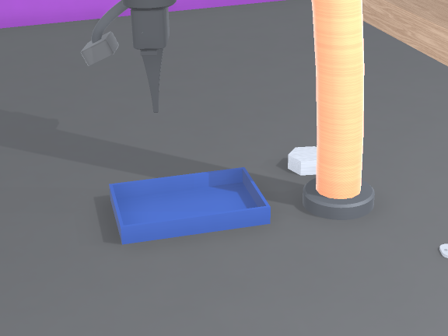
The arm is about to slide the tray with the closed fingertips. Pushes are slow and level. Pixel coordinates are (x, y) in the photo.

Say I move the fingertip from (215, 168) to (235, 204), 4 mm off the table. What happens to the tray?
It slides, and turns clockwise by about 30° (seen from above).
